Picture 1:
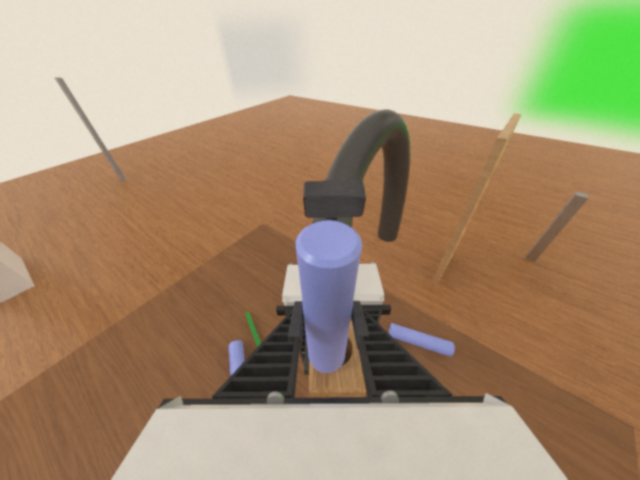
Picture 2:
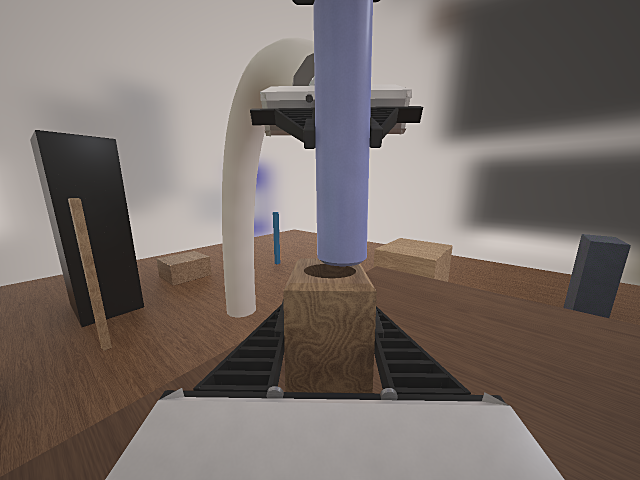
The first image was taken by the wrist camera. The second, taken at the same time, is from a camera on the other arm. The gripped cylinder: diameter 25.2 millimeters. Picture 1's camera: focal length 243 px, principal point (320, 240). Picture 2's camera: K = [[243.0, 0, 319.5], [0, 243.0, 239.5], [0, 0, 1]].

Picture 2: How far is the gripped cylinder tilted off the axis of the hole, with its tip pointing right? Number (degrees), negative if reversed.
1

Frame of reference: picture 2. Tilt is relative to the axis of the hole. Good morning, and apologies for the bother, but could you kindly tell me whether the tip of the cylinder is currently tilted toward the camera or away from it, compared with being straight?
Away

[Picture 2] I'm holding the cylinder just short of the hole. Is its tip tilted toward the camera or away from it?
Away from the camera.

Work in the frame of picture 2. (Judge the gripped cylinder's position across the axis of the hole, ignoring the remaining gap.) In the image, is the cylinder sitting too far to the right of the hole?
Yes

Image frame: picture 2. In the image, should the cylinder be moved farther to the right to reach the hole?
No

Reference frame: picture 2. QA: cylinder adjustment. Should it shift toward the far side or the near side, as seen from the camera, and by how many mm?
Near side, 6 mm

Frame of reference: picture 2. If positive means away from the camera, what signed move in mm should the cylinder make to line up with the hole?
-6 mm
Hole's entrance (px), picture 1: (335, 347)
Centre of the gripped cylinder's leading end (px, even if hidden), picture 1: (326, 354)
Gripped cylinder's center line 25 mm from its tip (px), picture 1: (326, 339)
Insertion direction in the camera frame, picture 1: [0.03, 0.69, 0.73]
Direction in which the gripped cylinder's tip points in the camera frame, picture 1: [0.01, 0.71, 0.70]
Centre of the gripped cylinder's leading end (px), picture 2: (341, 260)
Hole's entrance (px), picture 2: (329, 270)
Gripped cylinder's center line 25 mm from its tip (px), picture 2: (342, 211)
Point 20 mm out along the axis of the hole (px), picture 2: (330, 229)
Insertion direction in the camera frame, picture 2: [0.00, 0.99, 0.15]
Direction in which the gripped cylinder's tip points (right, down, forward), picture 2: [0.01, 0.98, 0.19]
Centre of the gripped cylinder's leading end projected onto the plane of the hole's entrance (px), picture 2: (341, 267)
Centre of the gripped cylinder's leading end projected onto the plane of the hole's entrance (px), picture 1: (326, 356)
